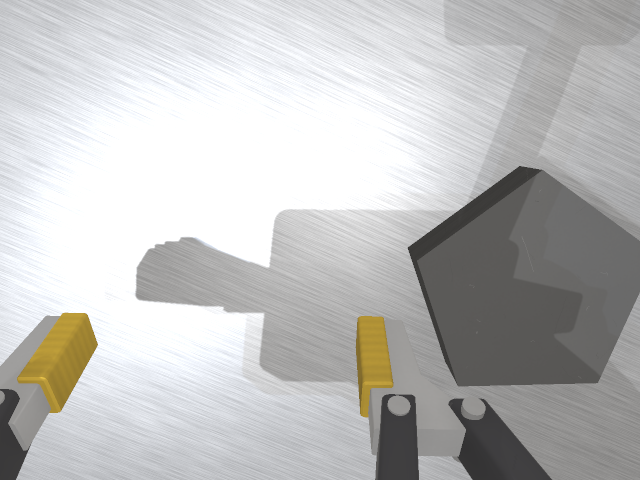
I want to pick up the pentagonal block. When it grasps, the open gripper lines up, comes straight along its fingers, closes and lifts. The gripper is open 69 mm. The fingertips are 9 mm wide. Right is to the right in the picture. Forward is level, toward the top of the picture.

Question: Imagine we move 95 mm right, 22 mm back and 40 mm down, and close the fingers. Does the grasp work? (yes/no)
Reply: yes

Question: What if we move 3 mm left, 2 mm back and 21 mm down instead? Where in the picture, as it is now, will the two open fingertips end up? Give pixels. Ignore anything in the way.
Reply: [115, 308] and [340, 310]

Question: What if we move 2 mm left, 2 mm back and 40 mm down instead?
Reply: [143, 288] and [343, 290]

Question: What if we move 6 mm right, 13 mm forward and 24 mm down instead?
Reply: [145, 256] and [371, 259]

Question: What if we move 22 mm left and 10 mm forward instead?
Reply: [3, 291] and [270, 294]

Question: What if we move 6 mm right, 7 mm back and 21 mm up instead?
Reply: [81, 396] and [390, 400]

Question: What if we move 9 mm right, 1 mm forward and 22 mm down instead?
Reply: [155, 296] and [380, 298]

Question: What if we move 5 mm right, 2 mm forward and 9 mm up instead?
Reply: [97, 335] and [381, 338]
